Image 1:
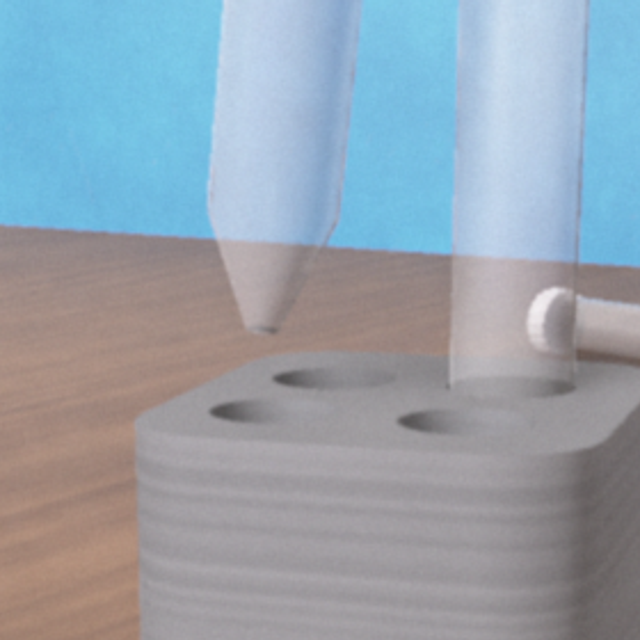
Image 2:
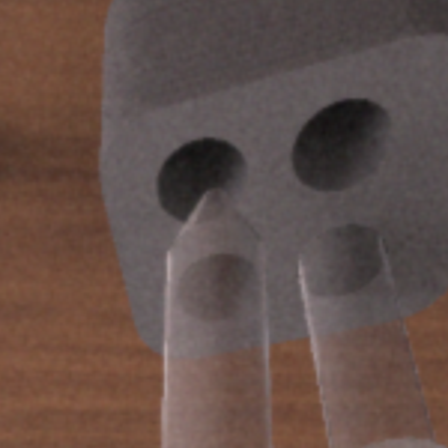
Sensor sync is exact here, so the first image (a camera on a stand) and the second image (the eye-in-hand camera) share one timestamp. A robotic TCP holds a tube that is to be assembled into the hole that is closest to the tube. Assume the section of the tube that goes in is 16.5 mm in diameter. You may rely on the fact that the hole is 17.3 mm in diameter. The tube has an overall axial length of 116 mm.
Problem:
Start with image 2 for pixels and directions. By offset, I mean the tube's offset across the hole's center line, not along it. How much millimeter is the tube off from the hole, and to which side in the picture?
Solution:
2 mm to the right
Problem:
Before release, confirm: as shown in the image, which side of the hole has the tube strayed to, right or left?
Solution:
Right
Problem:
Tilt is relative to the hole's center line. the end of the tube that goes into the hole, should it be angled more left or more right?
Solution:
left
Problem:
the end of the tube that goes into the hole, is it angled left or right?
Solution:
right
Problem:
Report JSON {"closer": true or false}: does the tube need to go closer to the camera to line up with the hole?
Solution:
{"closer": false}
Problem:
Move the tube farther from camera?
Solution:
Yes
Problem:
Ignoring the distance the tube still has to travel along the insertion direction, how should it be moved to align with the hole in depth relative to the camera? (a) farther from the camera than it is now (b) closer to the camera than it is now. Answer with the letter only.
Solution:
a
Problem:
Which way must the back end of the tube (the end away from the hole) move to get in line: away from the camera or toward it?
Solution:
Toward it
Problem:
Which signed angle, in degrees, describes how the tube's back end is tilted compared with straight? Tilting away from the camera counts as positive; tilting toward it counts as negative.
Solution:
+7°
